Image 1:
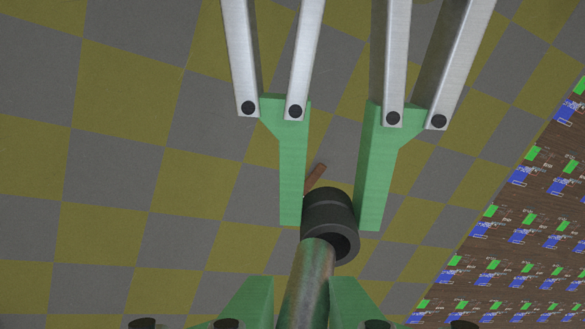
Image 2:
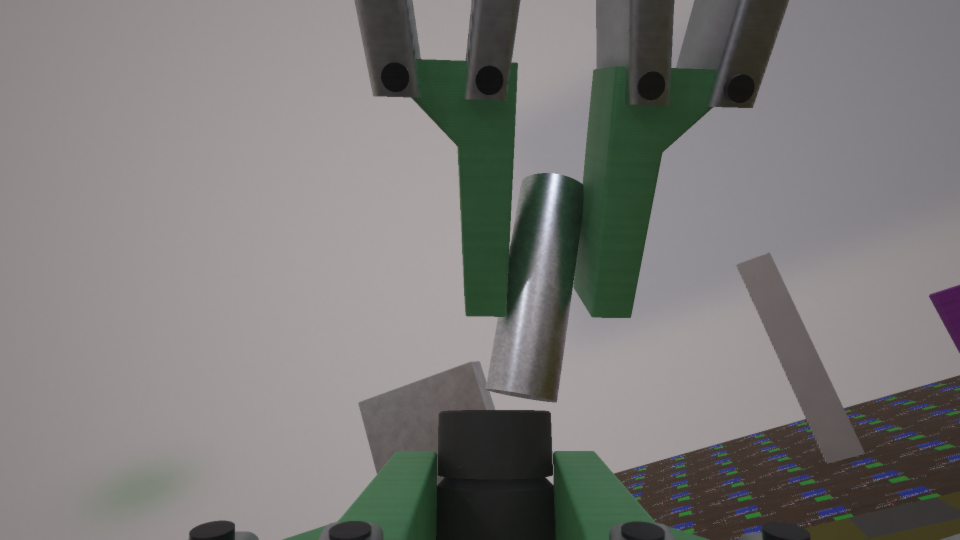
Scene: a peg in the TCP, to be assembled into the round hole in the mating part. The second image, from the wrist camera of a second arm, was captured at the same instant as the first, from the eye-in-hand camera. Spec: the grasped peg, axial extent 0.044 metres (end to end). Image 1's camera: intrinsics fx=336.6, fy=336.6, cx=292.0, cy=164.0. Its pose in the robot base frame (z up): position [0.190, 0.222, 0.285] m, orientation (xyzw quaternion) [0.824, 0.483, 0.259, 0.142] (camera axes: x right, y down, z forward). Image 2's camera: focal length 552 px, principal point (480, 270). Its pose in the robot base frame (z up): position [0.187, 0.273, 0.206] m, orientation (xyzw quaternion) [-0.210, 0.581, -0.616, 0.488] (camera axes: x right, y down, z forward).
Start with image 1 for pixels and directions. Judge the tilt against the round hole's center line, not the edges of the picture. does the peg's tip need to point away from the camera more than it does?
no
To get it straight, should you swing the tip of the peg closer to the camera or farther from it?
closer
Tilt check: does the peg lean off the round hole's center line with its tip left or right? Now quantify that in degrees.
Right, 10°
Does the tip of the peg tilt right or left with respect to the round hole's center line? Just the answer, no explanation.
Right
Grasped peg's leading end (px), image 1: (315, 253)
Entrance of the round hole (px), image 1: (330, 247)
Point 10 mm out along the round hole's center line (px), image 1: (332, 269)
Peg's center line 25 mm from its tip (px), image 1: (303, 316)
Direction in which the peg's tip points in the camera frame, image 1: [0.20, -0.49, 0.85]
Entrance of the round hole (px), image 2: (494, 411)
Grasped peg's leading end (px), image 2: (521, 395)
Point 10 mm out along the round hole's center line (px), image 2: (494, 359)
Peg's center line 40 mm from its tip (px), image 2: (550, 205)
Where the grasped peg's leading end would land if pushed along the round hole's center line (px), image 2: (521, 411)
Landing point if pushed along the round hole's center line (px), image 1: (315, 246)
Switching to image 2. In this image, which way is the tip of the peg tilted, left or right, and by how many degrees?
Left, 10 degrees
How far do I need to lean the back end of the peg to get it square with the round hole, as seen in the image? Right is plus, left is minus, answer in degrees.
-10°
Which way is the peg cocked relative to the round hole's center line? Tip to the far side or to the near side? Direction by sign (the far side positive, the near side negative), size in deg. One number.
0
